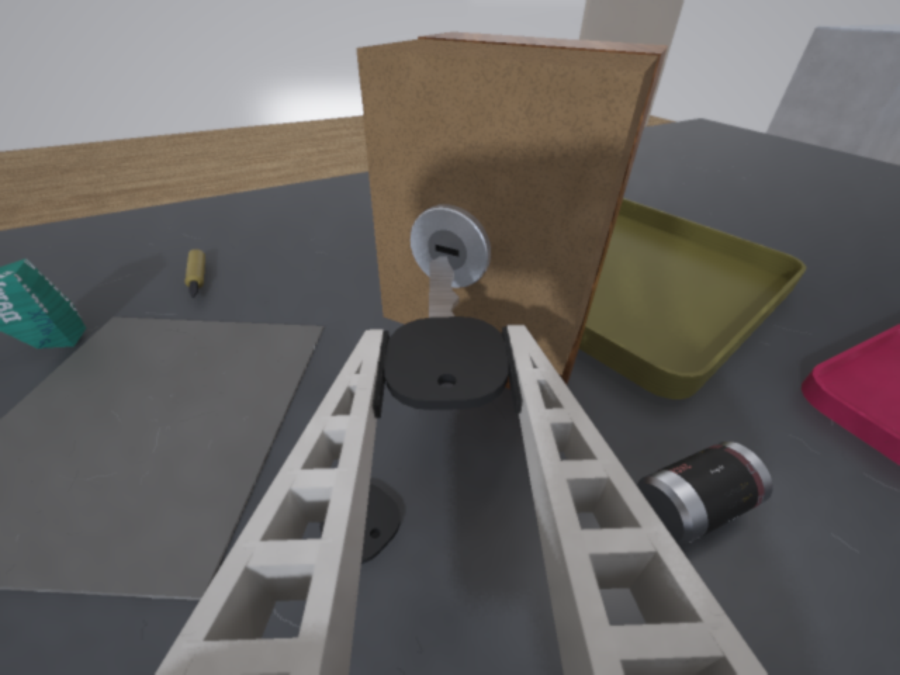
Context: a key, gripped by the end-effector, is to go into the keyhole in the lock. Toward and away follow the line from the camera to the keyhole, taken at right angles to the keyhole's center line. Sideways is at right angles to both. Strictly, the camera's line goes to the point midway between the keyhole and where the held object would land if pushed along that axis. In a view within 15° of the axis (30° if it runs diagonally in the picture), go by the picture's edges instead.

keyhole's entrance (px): [447, 250]
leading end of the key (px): [443, 259]
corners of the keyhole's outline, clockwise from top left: [435, 244], [459, 250], [459, 257], [435, 250]
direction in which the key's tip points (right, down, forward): [-0.03, -0.65, 0.76]
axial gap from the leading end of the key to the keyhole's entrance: 7.3 mm
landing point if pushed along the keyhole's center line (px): [453, 249]
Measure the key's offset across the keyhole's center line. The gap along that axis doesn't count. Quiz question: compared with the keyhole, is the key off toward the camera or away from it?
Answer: Toward it
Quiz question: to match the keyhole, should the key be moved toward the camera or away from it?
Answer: Away from it
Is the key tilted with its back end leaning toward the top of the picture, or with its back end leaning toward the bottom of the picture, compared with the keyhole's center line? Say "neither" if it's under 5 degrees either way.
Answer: down
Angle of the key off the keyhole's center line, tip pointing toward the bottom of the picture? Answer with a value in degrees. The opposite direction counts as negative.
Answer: -21.5
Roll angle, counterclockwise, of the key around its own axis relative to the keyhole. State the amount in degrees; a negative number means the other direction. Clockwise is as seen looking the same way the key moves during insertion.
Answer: +2.1
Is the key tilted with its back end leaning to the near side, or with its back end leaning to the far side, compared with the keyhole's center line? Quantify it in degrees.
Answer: 17.2 degrees to the near side
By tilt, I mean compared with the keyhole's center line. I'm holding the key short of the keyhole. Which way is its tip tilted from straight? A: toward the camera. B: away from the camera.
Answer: B
